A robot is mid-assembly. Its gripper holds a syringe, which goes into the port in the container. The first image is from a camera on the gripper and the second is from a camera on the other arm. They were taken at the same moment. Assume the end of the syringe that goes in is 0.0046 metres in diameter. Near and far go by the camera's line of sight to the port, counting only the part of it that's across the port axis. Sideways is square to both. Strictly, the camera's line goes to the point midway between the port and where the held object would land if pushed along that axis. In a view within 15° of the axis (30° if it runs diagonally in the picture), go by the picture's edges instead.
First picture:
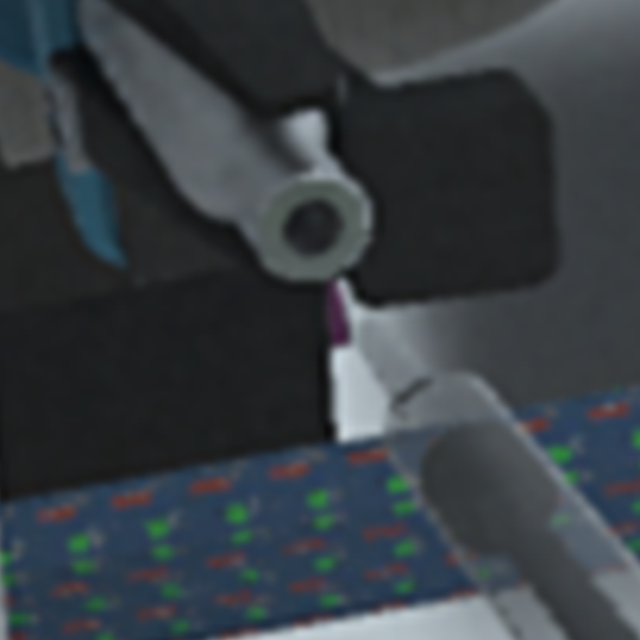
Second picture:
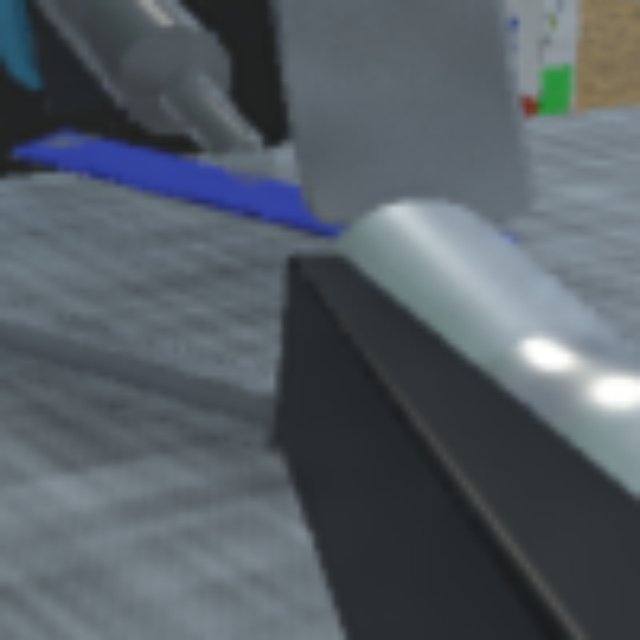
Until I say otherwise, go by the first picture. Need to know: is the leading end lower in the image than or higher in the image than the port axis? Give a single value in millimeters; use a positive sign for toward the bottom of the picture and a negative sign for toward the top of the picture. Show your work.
Leading end at (369, 333), port at (313, 228)
Gap along the axis ≈ 26.8 mm
Pushed straight in, it lands at (293, 233)
Its miss has a component of 4.3 px toward the bottom of the picture
Scale that way ≈ 7.82 px/mm
Offset = 4.3 / 7.82 = 0.5 mm
So: 0.5

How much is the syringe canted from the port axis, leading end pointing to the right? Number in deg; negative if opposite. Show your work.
Leading end at (369, 333)
30 mm back along its center line: (487, 487)
If it were straight, that would be at (487, 487)
The difference has a component of 0.0 px to the right
At about 11.31 px/mm, that's 0.0 / 11.31 = 0.0 mm
Its back end leans asin(0.0 / 30) = 0° that way
So: 0

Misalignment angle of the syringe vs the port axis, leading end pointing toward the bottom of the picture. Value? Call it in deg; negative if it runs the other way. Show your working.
Leading end at (369, 333)
30 mm back along its center line: (487, 487)
If it were straight, that would be at (487, 487)
The difference has a component of 0.0 px toward the top of the picture
At about 10.18 px/mm, that's 0.0 / 10.18 = 0.0 mm
Its back end leans asin(0.0 / 30) = 0° that way
So: 0
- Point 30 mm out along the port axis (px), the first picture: (403, 340)
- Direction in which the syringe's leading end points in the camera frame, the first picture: [-0.13, -0.37, 0.92]
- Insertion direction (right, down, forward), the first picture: [-0.13, -0.37, 0.92]
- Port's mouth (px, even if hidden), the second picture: (412, 297)
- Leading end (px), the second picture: (252, 163)
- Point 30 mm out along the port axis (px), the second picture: (241, 121)
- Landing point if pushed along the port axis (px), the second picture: (407, 331)

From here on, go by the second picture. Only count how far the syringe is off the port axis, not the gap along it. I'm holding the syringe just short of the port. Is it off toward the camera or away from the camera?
It's off away from the camera.
